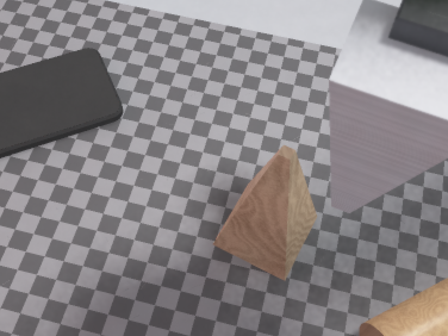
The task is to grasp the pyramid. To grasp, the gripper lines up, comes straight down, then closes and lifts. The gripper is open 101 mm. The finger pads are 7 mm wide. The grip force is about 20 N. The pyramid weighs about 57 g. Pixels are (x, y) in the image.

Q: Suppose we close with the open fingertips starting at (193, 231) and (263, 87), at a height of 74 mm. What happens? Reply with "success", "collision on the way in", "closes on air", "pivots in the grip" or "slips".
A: closes on air
